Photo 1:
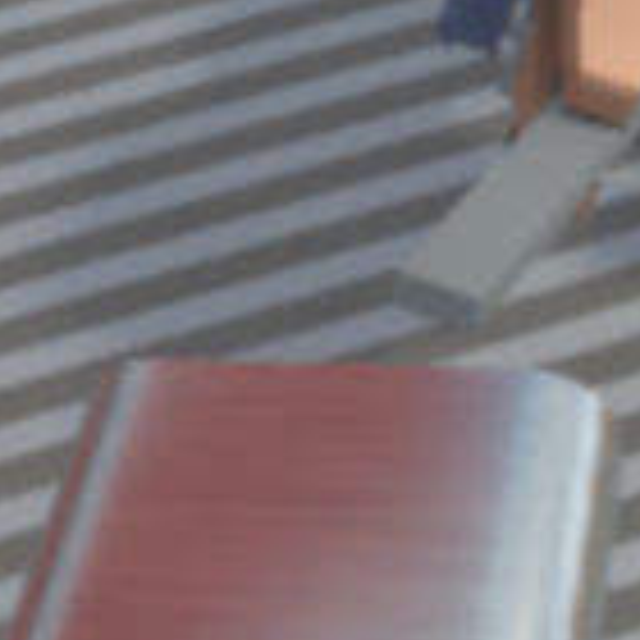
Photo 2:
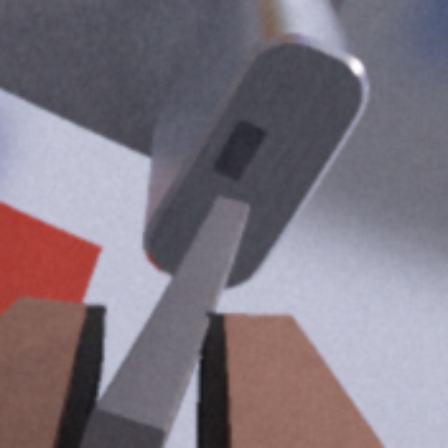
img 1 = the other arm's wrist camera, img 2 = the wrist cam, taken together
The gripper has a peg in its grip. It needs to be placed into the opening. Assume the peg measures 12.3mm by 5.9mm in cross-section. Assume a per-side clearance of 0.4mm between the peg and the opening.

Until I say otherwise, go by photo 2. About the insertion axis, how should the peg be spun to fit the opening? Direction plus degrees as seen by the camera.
CW 13°
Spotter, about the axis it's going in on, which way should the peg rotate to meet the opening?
Clockwise
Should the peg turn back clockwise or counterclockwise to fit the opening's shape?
clockwise
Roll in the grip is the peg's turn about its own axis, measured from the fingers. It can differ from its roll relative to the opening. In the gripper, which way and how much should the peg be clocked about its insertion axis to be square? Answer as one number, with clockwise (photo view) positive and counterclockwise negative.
-11°
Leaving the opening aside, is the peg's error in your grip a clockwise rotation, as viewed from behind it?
Yes
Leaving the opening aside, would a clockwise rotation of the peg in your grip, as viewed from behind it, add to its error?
Yes
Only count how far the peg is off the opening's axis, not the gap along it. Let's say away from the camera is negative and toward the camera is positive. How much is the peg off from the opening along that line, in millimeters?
+1 mm
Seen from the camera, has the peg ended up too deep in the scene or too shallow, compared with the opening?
Too shallow
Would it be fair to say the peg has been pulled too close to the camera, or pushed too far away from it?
pulled
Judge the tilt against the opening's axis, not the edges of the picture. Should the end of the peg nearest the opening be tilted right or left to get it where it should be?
left
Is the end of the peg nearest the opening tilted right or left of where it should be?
right
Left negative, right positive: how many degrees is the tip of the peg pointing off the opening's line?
6°
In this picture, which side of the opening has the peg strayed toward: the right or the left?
It has strayed toward the left.
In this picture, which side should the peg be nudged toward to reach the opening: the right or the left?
It should be nudged toward the right.
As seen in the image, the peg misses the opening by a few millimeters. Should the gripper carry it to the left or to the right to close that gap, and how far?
To the right, 4 mm
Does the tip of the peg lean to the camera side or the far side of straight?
It leans to the far side, by 19°.
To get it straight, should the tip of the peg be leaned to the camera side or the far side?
Lean it 19° to the camera side.
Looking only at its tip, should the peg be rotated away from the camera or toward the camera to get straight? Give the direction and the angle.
Toward the camera, 19°
